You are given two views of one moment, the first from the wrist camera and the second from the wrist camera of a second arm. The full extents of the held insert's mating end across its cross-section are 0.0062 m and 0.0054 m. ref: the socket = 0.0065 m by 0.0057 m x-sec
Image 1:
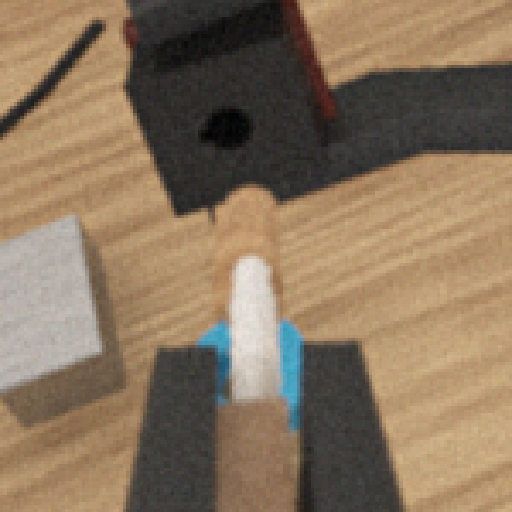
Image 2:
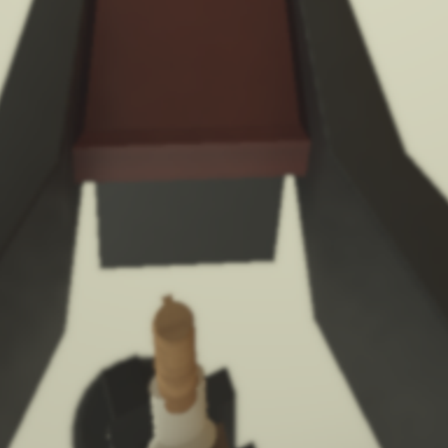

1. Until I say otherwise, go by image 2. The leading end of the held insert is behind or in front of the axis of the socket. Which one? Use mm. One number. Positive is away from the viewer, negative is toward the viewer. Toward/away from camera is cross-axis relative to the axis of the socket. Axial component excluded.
-3
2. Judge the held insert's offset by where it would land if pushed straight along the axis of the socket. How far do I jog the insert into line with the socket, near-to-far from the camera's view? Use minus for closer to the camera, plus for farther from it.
+3 mm
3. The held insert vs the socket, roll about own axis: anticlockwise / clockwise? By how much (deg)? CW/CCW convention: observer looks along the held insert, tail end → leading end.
clockwise, 15 degrees
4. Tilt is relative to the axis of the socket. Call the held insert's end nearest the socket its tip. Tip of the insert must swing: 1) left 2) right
2
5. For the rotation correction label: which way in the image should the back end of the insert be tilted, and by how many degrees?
Left, 3°
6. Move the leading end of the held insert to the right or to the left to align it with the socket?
right
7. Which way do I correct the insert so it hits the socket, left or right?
right
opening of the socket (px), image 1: (228, 129)
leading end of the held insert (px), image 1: (250, 207)
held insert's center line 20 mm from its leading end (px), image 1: (254, 319)
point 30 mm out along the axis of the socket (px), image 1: (223, 250)
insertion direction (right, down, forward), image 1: [-0.09, -0.28, 0.96]
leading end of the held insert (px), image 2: (173, 320)
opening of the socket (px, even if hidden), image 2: (187, 174)
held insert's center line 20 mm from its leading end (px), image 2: (178, 395)
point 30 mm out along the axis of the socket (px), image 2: (183, 310)
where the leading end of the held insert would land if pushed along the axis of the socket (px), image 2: (175, 203)
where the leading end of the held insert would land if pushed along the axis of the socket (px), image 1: (251, 110)
